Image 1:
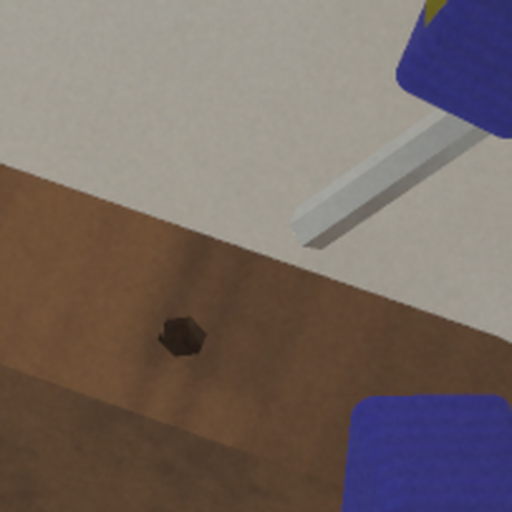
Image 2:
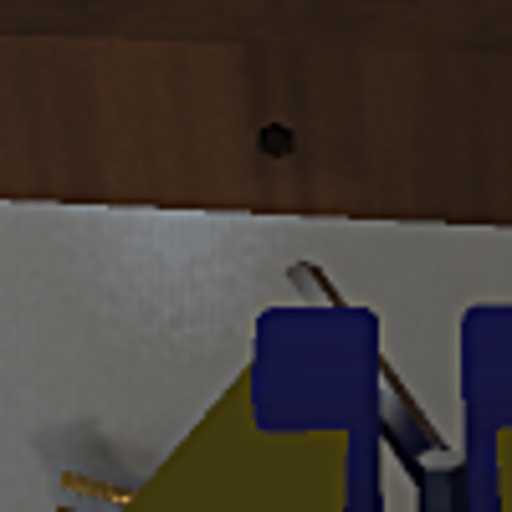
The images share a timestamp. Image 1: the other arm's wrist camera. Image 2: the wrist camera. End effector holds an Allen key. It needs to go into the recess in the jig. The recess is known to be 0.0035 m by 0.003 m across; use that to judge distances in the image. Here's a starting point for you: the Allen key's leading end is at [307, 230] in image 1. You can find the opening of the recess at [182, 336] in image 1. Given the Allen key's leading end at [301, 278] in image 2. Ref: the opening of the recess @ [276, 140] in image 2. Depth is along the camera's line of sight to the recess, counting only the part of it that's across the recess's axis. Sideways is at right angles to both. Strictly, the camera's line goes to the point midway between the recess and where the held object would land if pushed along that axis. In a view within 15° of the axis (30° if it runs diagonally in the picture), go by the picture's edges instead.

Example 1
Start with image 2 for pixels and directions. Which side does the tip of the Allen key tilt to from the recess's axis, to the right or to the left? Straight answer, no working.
left
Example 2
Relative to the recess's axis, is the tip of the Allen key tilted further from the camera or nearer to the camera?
further
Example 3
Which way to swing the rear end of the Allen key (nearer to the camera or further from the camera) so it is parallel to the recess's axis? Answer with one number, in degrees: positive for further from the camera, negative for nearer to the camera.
+20
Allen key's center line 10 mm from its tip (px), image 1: [406, 161]
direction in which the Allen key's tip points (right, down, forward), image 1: [-0.48, 0.35, 0.81]
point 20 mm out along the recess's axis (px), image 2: [217, 263]
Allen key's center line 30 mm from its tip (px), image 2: [415, 443]
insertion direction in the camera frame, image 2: [0.18, -0.55, 0.82]
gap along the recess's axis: 19.5 mm
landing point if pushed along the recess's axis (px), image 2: [352, 157]
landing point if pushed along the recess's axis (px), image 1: [263, 380]
